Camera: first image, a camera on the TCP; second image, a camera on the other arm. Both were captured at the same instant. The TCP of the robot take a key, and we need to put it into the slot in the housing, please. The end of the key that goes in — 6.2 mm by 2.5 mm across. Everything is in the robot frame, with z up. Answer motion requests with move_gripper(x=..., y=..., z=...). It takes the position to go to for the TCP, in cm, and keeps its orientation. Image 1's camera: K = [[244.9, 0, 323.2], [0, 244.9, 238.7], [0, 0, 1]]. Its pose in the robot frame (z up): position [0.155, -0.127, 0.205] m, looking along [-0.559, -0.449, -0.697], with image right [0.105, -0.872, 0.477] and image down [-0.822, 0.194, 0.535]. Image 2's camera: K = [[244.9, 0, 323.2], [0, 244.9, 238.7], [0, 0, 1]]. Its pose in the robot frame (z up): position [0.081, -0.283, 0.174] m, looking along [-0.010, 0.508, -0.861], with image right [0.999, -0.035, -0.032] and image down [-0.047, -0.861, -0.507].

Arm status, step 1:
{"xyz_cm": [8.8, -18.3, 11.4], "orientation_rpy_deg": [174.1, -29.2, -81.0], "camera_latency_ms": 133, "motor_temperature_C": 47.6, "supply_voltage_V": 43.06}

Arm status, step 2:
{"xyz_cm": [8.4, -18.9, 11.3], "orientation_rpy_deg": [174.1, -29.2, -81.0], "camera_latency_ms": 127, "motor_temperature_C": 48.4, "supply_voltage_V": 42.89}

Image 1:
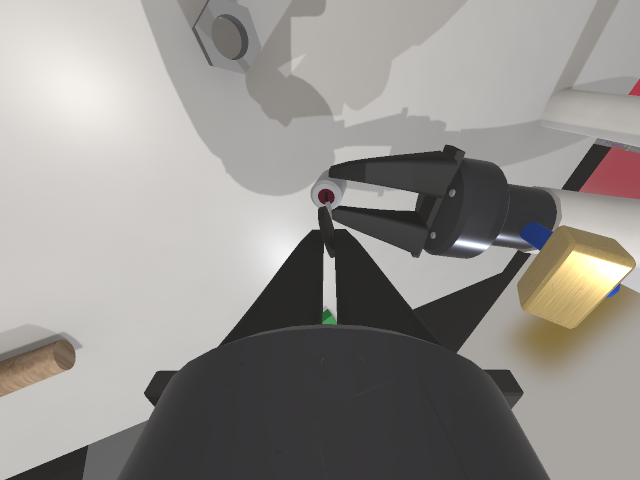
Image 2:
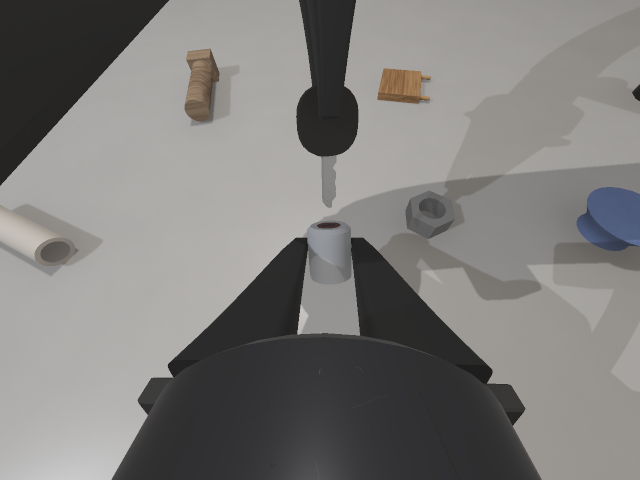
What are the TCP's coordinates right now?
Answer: [8.4, -18.9, 11.3]
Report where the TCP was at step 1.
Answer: [8.8, -18.3, 11.4]
